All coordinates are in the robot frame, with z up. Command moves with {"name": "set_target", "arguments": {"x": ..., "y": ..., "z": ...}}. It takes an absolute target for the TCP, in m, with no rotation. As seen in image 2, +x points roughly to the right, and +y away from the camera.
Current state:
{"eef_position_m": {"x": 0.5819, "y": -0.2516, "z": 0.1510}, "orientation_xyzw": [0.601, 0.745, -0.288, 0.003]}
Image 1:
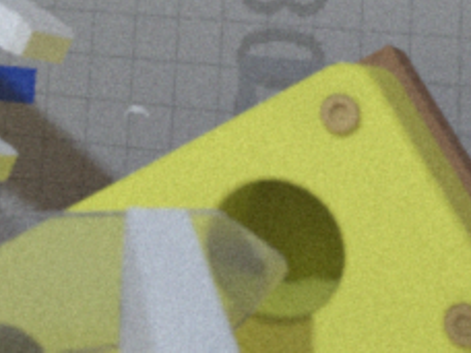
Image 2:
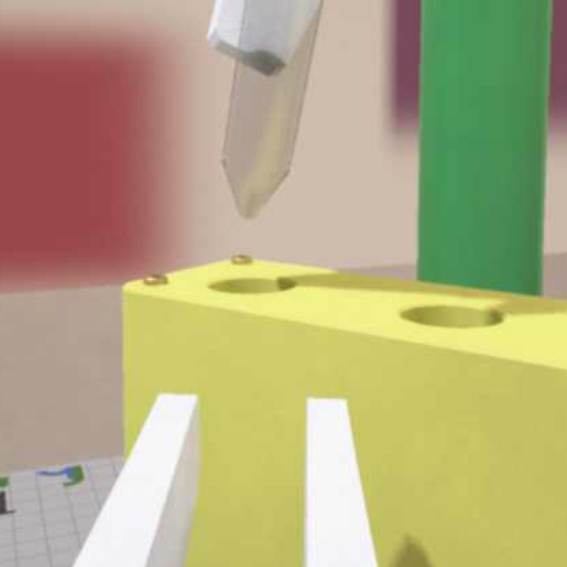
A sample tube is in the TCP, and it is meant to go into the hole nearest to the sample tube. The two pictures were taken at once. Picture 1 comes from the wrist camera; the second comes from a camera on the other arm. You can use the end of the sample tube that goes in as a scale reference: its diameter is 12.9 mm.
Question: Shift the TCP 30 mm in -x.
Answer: {"name": "set_target", "arguments": {"x": 0.5519, "y": -0.2516, "z": 0.1510}}

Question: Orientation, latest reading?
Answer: [0.601, 0.745, -0.288, 0.003]
